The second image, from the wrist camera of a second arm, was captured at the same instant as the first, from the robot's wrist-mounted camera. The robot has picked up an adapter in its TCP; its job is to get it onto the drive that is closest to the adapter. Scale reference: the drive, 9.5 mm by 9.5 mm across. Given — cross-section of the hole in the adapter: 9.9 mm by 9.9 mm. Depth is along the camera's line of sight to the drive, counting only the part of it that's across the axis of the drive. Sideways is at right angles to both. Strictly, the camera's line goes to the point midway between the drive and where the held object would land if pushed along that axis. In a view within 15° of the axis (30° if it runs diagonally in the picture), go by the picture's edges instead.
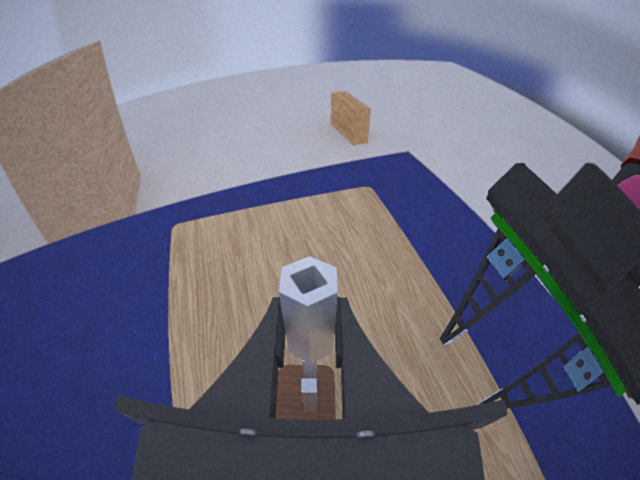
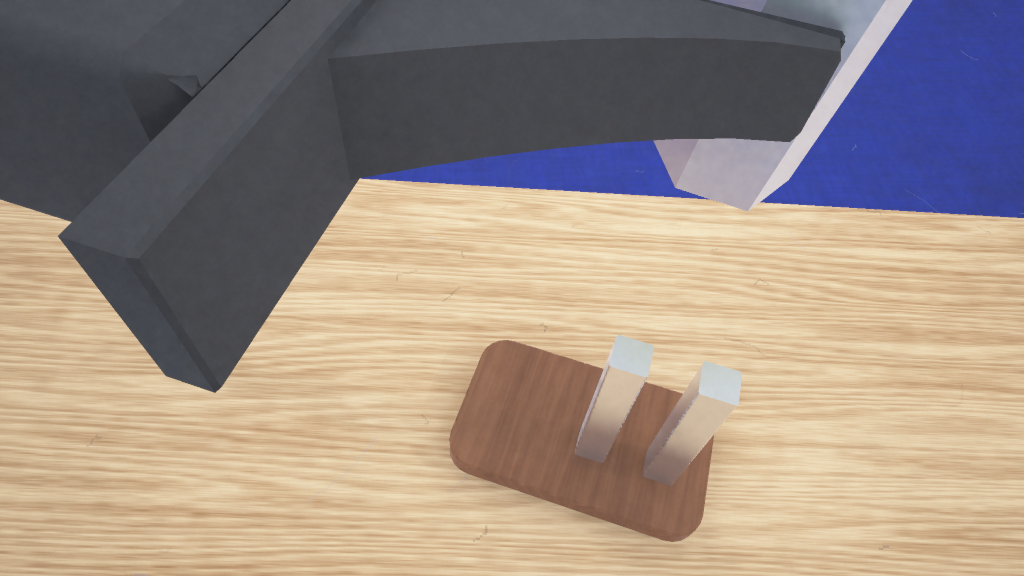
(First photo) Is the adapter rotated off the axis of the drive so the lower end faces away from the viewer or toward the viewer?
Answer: toward

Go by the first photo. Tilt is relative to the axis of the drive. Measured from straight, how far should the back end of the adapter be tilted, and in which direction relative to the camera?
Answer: 4°, toward the camera

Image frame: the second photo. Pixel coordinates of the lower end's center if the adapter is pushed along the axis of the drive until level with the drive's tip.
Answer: (626, 365)

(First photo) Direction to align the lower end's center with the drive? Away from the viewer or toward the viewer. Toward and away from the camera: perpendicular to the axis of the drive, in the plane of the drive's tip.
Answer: away

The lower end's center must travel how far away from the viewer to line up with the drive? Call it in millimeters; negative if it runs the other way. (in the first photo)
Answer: 1.0

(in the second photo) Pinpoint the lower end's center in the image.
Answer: (718, 158)

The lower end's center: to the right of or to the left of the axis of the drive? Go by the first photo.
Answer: right

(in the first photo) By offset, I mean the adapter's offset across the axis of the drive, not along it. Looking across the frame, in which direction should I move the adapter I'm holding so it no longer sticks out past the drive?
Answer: To the left.

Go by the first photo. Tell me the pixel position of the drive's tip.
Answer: (308, 385)

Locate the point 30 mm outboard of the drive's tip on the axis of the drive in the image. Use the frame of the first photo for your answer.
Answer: (307, 369)

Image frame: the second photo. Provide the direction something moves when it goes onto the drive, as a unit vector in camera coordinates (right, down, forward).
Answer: [-0.07, 0.58, 0.81]

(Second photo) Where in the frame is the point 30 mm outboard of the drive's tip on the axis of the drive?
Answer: (664, 282)

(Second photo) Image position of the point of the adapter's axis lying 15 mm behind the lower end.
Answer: (761, 79)

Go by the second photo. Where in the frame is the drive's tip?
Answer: (632, 355)

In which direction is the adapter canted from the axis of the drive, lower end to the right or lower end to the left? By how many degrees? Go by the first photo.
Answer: 0°

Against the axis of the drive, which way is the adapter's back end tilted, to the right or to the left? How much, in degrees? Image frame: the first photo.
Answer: 0°

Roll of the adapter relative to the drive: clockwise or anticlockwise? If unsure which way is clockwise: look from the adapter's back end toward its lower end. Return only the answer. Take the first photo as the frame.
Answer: anticlockwise

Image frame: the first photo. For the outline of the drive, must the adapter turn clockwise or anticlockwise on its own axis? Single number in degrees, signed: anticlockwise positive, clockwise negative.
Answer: -30

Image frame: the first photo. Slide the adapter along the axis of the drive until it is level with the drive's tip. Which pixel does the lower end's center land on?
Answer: (313, 386)

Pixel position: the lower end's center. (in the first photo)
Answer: (311, 342)

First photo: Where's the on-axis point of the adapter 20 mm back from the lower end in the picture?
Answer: (310, 317)

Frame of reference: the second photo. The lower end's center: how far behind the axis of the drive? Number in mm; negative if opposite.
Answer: -3.2
